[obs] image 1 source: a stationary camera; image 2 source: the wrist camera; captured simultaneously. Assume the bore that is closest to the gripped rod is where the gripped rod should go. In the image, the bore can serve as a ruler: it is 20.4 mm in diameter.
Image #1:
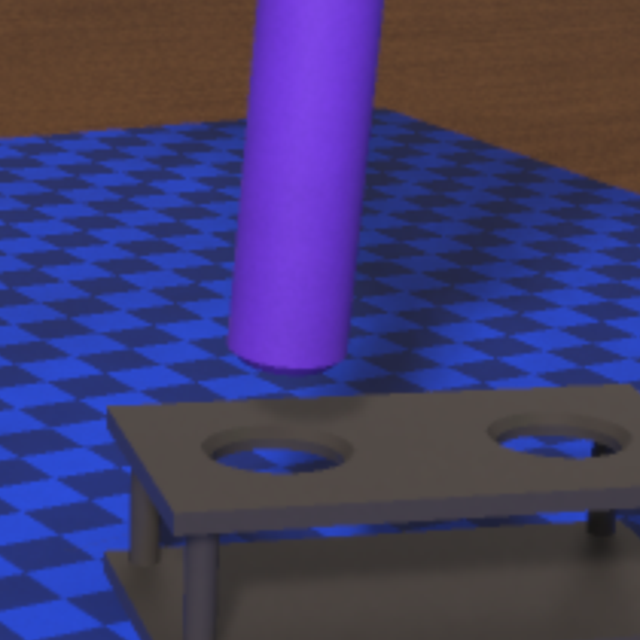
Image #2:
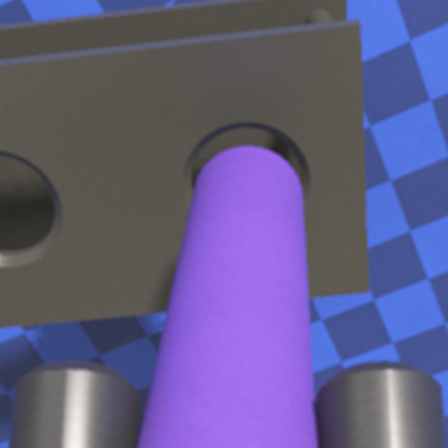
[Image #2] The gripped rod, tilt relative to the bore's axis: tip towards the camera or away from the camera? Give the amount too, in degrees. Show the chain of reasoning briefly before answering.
Tip at (248, 196)
50 mm back along its center line: (236, 335)
If it were straight, that would be at (254, 360)
The difference has a component of 24.4 px towards the camera
At about 6.77 px/mm, that's 24.4 / 6.77 = 3.6 mm
Its rear end leans asin(3.6 / 50) = 4° that way, so its tip points away from the camera
=> 4° away

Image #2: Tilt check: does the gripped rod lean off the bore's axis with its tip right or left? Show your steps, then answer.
Tip at (248, 196)
50 mm back along its center line: (236, 335)
If it were straight, that would be at (254, 360)
The difference has a component of 16.7 px left
At about 8.02 px/mm, that's 16.7 / 8.02 = 2.1 mm
Its rear end leans asin(2.1 / 50) = 2° that way, so its tip points right
=> Right

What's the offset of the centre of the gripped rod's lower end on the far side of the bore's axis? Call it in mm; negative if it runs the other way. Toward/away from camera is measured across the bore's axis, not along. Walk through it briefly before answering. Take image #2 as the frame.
Image #2: tip at (248, 196), bore at (246, 185)
Image #1: tip at (286, 359), bore at (278, 448)
Let g be the gap along the axis, d the offset away from image #2's camera, and s the offset to the right in image #2
s ≈ 0.2 mm
In image #2 it looks 1.9 mm out along the axis: 0.39 g + 0.92 d = 1.9
In image #1 it looks 13.6 mm out along the axis: 0.95 g + 0.31 d - 0.06 s = 13.6
Solving: g = 15.8 mm, d = -4.7 mm
=> -4.7

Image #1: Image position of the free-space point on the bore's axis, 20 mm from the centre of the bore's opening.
(282, 324)

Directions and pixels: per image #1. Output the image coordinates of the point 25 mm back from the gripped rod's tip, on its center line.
(301, 201)

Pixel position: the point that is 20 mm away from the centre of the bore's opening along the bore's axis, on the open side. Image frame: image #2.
(248, 233)

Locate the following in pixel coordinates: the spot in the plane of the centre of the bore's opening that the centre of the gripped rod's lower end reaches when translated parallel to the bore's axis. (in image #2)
(246, 160)

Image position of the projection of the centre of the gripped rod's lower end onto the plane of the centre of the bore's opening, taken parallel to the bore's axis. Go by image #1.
(282, 458)

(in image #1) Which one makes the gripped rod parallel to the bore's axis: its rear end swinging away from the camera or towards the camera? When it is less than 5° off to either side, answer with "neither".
neither

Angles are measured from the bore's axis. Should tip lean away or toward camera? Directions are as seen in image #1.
toward

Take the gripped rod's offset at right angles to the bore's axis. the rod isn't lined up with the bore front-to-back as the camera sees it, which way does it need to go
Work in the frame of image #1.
back, away from the camera

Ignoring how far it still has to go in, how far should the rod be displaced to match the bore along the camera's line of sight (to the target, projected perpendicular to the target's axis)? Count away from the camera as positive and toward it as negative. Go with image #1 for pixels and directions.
+4.7 mm
